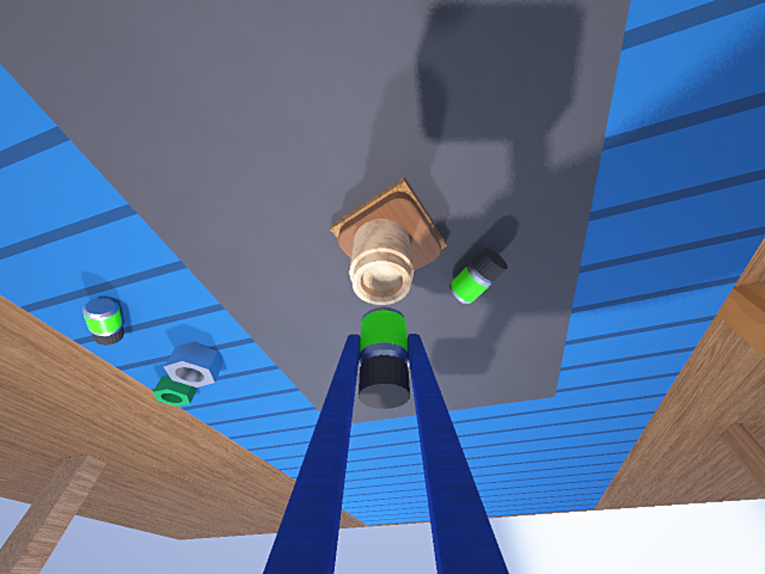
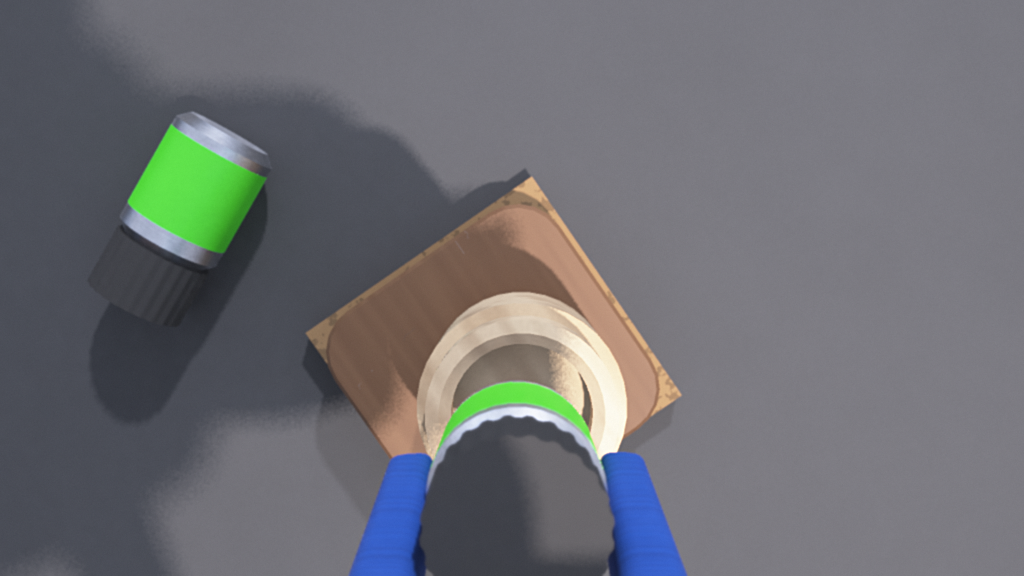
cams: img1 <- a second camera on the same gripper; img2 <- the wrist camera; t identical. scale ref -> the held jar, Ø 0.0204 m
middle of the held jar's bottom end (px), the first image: (383,319)
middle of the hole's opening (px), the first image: (381,284)
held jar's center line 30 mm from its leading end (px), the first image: (384,376)
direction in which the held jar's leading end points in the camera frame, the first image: [0.00, -0.68, 0.73]
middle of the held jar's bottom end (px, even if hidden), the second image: (516,453)
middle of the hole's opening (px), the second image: (522,416)
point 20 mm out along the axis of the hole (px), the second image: (522,441)
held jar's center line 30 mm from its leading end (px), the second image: (516,510)
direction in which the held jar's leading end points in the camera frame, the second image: [0.00, -0.05, 1.00]
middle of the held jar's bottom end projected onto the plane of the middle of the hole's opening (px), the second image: (516,420)
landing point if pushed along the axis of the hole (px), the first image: (383,283)

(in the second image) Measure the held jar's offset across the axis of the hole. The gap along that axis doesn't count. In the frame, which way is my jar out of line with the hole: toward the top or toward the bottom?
bottom

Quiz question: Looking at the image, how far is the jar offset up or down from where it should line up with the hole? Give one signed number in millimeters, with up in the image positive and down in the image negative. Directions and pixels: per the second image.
-0.6 mm

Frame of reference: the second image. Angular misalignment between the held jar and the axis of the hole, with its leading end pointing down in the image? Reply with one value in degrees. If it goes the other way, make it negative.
1

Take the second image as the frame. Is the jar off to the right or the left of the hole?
It's off to the left.

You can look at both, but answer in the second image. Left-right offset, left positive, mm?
0.9 mm

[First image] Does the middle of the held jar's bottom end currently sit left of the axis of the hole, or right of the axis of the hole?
right

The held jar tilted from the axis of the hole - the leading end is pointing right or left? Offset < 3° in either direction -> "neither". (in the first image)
neither
